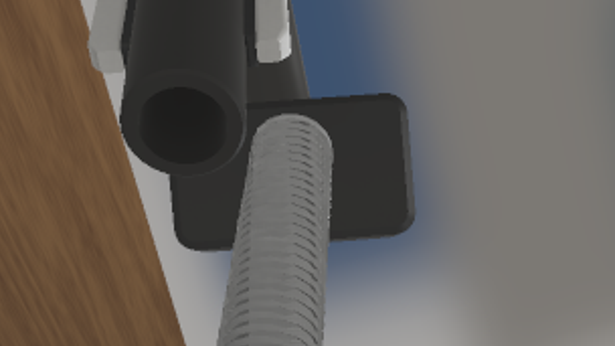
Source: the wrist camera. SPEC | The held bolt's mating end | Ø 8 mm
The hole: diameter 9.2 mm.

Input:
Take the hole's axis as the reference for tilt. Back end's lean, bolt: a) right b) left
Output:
b

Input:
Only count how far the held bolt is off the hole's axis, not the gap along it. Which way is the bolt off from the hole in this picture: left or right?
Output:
right

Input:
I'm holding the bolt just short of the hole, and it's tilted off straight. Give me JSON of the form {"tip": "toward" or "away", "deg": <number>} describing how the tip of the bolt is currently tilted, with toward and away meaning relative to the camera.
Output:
{"tip": "away", "deg": 3}

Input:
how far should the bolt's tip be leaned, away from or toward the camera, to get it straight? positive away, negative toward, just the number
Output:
-3°

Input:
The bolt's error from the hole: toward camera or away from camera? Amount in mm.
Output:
Toward camera, 3.3 mm.

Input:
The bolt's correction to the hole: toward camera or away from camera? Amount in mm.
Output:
Away from camera, 3.3 mm.

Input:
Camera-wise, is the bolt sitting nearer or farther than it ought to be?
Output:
nearer
